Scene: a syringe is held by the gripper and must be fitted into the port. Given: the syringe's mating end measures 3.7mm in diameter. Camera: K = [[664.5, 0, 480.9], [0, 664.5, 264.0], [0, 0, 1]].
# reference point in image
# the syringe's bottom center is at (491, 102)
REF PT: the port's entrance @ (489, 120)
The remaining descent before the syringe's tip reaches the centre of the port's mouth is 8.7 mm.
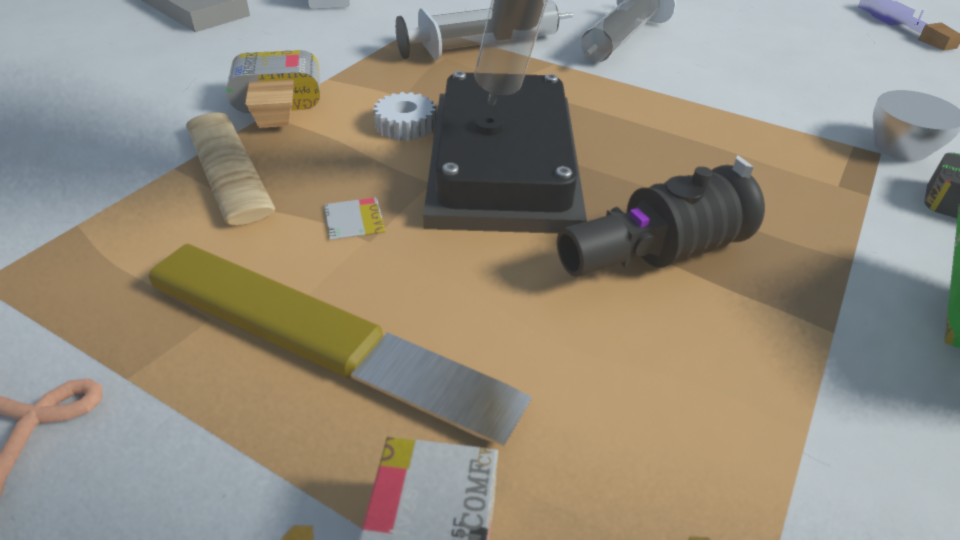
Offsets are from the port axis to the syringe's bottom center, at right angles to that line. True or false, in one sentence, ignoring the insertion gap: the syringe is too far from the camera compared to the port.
False, it is not too far from the camera.

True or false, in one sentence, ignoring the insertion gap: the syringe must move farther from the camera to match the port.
True, it must move farther from the camera.

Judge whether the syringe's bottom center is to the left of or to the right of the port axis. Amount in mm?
Right, 0.6 mm

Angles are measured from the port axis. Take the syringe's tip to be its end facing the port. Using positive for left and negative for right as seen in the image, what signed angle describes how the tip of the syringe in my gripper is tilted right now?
10°

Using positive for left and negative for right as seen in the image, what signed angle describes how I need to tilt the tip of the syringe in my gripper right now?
-10°

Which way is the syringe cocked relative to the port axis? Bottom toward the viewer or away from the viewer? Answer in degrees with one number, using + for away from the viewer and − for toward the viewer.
+15

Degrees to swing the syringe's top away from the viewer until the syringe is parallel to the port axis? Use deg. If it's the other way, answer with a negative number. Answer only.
+15
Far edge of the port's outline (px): (489, 117)
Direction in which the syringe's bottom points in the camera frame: [-0.19, 0.54, 0.82]
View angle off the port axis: 60°
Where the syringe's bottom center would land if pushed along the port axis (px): (490, 122)
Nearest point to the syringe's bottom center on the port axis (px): (490, 100)
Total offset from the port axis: 1.7 mm
